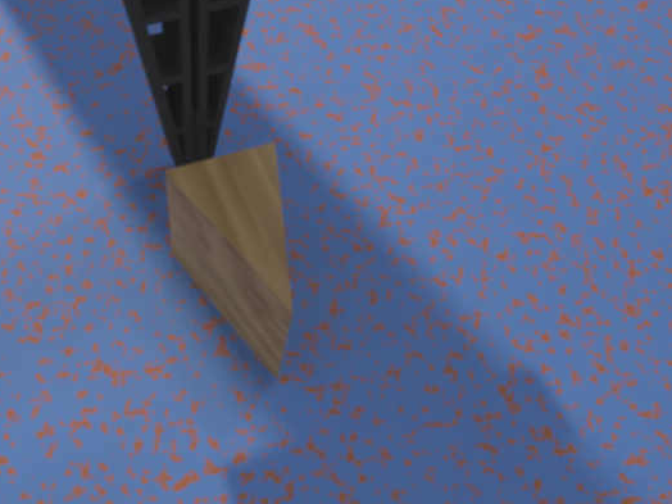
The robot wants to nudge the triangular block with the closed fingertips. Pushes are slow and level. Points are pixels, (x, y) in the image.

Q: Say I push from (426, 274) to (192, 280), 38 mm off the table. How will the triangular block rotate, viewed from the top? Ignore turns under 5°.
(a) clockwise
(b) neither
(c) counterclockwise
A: a
